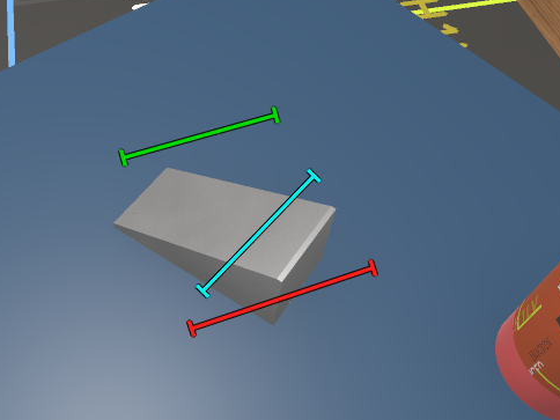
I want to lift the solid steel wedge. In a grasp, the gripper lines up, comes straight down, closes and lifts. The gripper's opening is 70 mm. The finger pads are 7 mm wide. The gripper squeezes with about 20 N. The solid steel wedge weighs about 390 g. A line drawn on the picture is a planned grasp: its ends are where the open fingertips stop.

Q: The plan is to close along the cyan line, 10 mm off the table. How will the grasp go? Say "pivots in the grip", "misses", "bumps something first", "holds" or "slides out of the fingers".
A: holds
